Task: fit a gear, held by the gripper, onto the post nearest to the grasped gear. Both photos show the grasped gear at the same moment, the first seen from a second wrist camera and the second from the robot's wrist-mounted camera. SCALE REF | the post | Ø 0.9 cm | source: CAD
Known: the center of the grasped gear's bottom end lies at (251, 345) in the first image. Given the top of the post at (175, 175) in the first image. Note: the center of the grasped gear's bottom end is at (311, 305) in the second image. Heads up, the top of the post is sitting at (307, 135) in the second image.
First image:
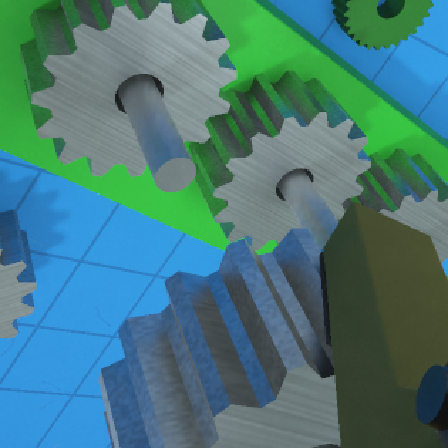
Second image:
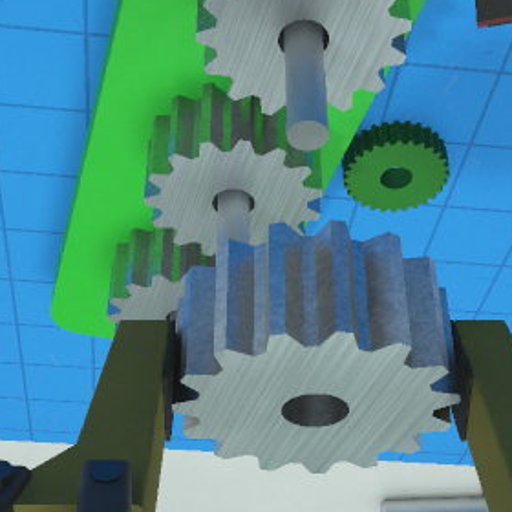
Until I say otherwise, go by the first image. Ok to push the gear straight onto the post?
Yes. It's lined up and straight, so guide it straight on.
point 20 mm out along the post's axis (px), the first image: (205, 241)
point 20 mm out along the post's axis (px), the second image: (310, 207)
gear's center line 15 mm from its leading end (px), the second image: (313, 374)
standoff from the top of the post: 43.7 mm
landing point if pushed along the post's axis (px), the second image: (304, 137)
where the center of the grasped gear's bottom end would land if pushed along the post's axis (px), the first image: (175, 178)
